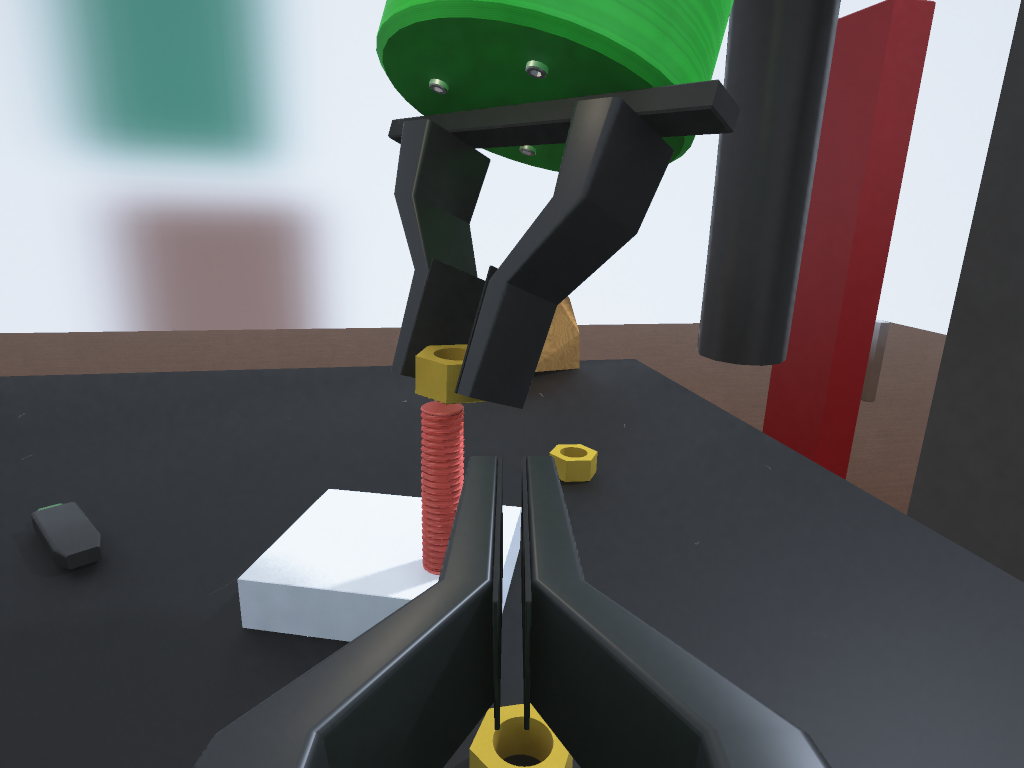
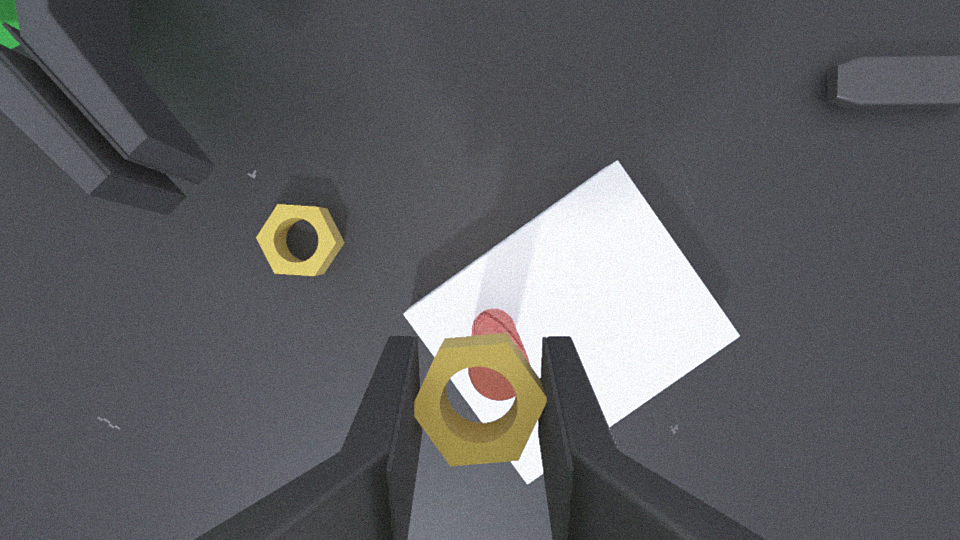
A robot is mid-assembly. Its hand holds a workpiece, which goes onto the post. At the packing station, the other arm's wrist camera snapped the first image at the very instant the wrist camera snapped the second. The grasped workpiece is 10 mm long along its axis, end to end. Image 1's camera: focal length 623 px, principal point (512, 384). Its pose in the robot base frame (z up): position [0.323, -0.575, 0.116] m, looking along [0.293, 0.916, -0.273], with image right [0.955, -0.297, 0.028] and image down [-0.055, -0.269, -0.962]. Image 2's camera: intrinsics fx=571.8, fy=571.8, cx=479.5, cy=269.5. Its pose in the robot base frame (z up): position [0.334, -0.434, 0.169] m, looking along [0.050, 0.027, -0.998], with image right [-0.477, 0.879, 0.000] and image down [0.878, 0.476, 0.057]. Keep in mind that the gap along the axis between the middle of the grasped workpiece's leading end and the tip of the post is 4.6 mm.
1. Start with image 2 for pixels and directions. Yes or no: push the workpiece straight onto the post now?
No. Tilt the workpiece's rear end 2° right, pivoting on its leading end. Shift the workpiece 0.0034 m right and 0.0020 m up in the image. Then push it straight on.
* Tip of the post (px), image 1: (442, 406)
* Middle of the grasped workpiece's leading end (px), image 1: (456, 391)
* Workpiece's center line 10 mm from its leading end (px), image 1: (457, 354)
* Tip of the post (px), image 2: (499, 371)
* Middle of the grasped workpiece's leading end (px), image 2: (481, 388)
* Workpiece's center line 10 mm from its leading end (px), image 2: (478, 404)
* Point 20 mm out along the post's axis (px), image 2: (504, 402)
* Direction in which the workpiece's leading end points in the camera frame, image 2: [0.04, -0.06, 1.00]
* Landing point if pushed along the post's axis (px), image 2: (481, 381)
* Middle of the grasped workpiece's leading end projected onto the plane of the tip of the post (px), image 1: (456, 408)
